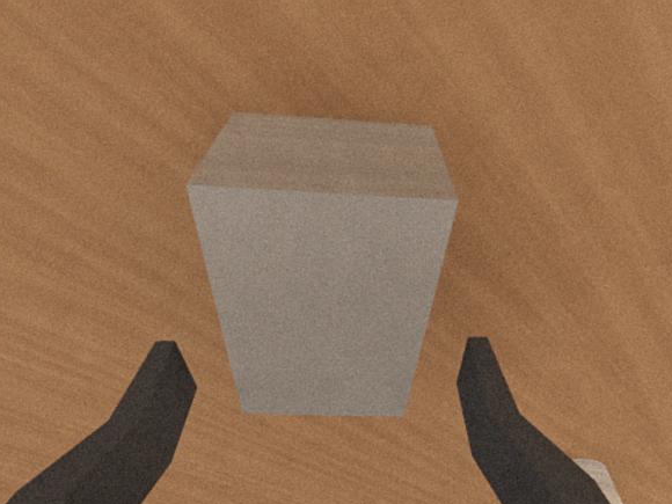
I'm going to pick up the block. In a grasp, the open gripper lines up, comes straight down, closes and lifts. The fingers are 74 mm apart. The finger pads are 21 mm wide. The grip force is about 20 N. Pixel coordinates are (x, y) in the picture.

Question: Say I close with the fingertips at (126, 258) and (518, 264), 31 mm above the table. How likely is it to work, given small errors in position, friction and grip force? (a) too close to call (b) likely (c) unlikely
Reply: a
